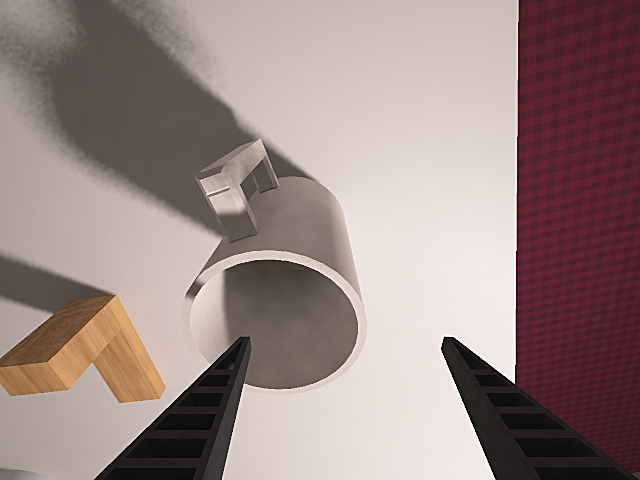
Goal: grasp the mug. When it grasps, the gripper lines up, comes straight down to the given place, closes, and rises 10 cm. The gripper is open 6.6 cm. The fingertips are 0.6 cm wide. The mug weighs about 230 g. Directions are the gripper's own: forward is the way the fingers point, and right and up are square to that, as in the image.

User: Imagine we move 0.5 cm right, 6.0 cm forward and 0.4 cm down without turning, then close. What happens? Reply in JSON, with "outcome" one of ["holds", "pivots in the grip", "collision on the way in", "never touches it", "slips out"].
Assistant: {"outcome": "holds"}

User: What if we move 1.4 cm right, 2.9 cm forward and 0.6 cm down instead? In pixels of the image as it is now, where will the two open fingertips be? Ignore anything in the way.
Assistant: (297, 304) and (446, 304)

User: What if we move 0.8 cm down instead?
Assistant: (253, 359) and (438, 359)

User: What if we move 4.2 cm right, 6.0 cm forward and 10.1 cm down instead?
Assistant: (345, 389) and (443, 389)

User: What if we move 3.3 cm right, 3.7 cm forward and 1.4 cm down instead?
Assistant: (339, 307) and (477, 307)
